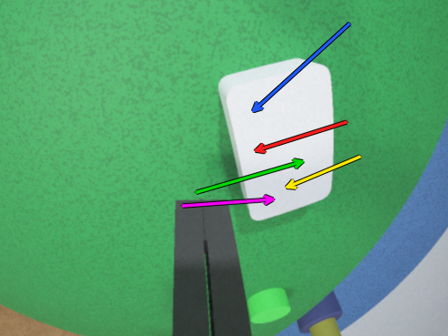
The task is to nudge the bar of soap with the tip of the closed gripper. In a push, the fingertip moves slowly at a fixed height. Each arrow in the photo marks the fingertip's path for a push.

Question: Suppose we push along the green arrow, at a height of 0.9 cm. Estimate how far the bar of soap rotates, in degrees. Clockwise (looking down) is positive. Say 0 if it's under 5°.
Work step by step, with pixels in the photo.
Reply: The push goes from (196, 192) to (302, 161).
In the photo, it goes mostly right.
The center of mass is at (281, 142).
The push's line passes below the center of mass.
Pushing right, below the center of mass, turns it counterclockwise.
Answer: -49
